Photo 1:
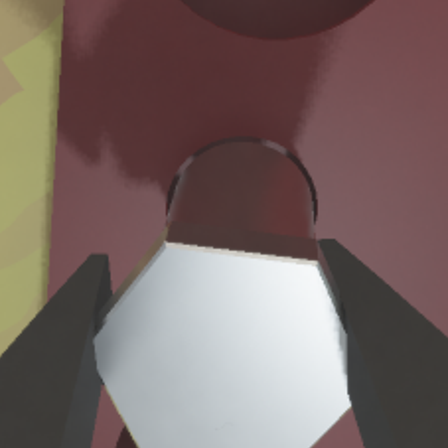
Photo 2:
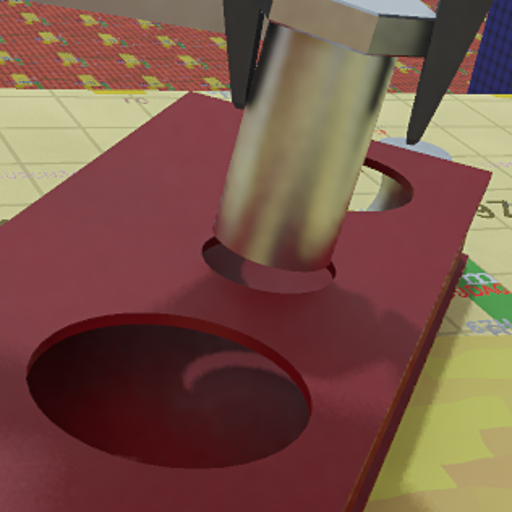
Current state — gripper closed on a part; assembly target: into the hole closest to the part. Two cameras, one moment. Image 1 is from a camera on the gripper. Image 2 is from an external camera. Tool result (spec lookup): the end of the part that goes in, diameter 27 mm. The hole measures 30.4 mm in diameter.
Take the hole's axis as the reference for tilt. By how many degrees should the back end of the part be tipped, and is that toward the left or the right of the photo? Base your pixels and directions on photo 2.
5.8°, toward the left.
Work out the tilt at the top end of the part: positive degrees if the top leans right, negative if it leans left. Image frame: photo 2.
+5.8°
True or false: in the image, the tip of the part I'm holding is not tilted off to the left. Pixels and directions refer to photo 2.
False
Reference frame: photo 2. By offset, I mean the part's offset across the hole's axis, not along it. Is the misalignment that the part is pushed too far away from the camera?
No
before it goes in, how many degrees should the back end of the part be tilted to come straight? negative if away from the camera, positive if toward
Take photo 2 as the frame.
+2.8°
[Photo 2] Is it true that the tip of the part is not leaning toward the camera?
No
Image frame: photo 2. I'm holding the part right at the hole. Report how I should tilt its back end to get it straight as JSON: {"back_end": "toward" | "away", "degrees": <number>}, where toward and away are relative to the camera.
{"back_end": "toward", "degrees": 2.8}
